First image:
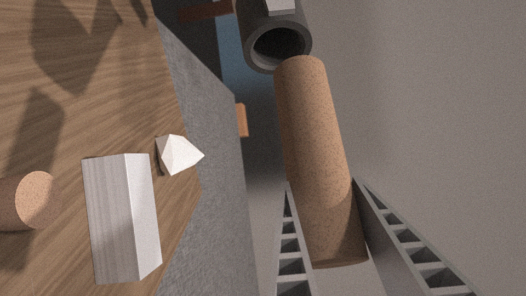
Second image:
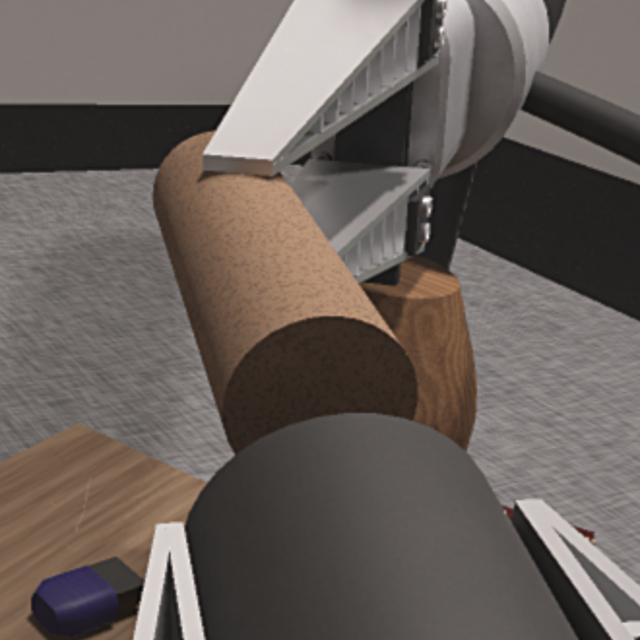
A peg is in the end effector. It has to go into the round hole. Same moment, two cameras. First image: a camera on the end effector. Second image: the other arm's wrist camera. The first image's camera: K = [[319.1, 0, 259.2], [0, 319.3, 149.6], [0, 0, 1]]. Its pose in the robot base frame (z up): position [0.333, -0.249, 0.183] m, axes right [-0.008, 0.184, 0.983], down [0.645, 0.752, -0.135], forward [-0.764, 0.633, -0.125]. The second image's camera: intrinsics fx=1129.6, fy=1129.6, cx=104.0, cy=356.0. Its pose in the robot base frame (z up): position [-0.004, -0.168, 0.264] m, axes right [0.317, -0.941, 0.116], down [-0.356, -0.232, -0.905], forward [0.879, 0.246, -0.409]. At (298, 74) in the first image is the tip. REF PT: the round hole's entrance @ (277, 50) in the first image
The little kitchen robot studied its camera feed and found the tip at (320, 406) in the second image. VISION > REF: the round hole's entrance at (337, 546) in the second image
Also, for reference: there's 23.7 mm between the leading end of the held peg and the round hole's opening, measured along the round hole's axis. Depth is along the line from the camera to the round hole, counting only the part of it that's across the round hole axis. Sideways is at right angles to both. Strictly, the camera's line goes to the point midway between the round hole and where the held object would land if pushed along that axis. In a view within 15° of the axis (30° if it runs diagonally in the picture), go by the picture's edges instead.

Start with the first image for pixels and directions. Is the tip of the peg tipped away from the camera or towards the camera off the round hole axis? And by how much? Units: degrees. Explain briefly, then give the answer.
Tip at (298, 74)
50 mm back along its center line: (312, 147)
If it were straight, that would be at (318, 145)
The difference has a component of 0.3 px away from the camera
At about 0.89 px/mm, that's 0.3 / 0.89 = 0.3 mm
Its tail end leans asin(0.3 / 50) = 0° that way
Answer: 0°

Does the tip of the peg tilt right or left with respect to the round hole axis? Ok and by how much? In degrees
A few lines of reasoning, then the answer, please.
Tip at (298, 74)
50 mm back along its center line: (312, 147)
If it were straight, that would be at (318, 145)
The difference has a component of 6.6 px left
At about 1.94 px/mm, that's 6.6 / 1.94 = 3.4 mm
Its tail end leans asin(3.4 / 50) = 4° that way, so its tip points right
Answer: Right, 4°
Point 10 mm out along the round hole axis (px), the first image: (280, 61)
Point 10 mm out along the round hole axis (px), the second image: (322, 503)
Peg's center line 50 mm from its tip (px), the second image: (260, 284)
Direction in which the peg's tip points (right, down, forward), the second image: [0.06, 0.44, -0.90]
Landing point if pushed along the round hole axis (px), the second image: (356, 497)
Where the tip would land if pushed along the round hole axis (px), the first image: (291, 46)

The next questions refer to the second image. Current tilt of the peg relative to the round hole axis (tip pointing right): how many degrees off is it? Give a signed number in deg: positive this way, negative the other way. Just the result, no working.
2

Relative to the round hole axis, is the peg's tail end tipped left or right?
Left

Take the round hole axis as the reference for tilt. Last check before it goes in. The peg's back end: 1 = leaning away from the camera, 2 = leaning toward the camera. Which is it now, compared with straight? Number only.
1

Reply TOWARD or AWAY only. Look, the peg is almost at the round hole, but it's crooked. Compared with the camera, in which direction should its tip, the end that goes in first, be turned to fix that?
AWAY
